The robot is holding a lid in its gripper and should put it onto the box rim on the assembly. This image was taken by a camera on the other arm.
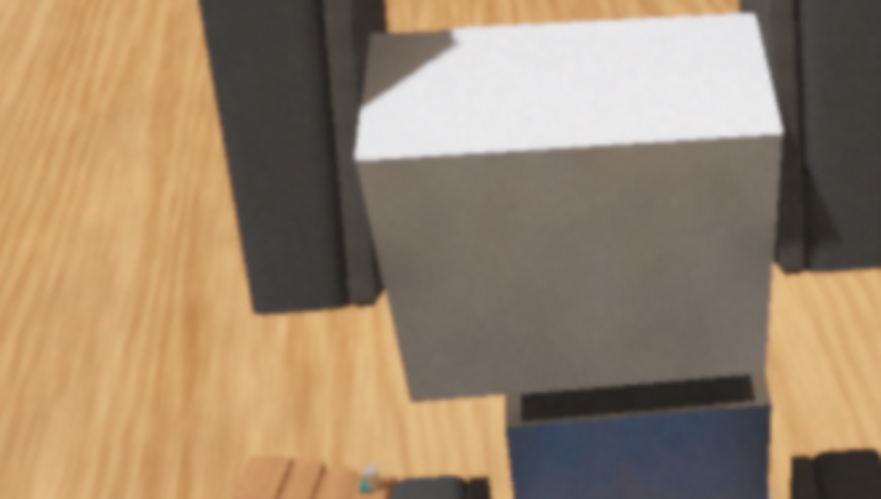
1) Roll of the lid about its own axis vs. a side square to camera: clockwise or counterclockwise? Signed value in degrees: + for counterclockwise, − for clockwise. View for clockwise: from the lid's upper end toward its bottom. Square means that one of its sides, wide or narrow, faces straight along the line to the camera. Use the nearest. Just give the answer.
0
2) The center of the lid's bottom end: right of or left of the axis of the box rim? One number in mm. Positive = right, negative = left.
-3.8
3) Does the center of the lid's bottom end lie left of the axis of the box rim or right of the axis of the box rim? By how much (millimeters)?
left, 3.8 mm
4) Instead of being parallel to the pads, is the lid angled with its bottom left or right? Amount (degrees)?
0°
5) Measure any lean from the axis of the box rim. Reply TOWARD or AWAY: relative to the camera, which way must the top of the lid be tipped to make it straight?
AWAY
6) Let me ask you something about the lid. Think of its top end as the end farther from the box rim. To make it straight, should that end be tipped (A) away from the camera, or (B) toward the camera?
A
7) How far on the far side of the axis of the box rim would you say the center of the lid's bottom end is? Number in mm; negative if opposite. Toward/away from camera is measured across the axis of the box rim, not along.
-0.8
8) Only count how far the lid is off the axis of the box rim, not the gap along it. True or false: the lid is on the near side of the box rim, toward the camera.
True
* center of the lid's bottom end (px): [587, 324]
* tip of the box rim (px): [636, 380]
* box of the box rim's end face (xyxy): [504, 337, 772, 427]
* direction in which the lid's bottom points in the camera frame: [-0.04, 0.74, 0.68]
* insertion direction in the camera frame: [-0.03, 0.81, 0.58]
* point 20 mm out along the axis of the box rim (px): [628, 190]
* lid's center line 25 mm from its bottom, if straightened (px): [569, 57]
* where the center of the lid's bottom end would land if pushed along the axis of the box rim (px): [591, 391]
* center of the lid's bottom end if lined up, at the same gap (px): [633, 315]
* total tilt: 7°
